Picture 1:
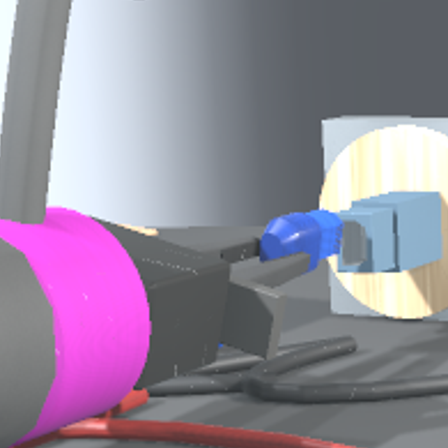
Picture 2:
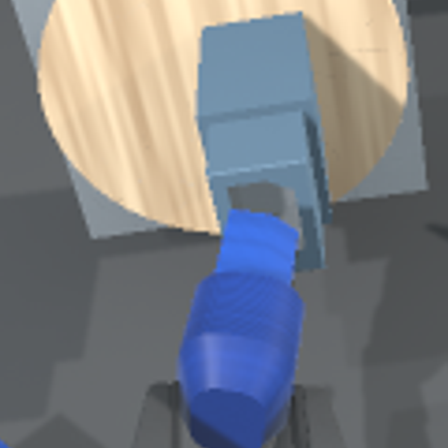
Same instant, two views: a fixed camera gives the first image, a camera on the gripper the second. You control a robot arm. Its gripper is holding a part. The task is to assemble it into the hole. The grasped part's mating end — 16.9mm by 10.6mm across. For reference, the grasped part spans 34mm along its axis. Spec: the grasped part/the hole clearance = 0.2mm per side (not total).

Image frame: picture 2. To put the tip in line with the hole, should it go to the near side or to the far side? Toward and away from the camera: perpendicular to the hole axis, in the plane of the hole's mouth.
Far side
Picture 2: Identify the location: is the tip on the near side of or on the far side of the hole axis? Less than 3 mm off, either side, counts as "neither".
Near side
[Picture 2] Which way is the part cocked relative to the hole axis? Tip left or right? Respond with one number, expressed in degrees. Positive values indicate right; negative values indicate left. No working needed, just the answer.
8
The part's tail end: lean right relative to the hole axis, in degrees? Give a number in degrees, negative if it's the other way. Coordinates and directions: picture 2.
-8
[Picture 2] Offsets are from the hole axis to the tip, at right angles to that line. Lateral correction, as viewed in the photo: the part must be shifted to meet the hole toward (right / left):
Right
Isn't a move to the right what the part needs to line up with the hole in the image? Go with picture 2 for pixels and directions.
Yes
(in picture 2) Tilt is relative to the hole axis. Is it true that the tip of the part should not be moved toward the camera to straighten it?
Yes
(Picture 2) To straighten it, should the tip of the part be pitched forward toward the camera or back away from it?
The tip should be pitched back away from the camera.
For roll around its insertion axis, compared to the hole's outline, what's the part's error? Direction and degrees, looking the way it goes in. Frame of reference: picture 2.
Clockwise 14°
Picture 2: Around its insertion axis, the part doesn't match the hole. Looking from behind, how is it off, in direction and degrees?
Clockwise by 14°
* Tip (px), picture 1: (331, 233)
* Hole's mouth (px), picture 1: (353, 243)
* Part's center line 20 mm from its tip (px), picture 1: (296, 244)
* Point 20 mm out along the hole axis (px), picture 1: (327, 251)
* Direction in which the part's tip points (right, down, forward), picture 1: [0.59, -0.29, 0.75]
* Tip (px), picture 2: (261, 254)
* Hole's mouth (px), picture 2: (267, 223)
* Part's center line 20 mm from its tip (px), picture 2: (242, 347)
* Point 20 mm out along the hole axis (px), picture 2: (270, 298)
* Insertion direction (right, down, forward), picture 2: [0.04, -0.69, 0.72]
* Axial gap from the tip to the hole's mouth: 16 mm
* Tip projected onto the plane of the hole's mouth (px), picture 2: (260, 195)
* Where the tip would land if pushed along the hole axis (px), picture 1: (352, 227)
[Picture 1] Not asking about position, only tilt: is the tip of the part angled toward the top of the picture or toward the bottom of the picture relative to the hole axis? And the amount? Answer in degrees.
1° up
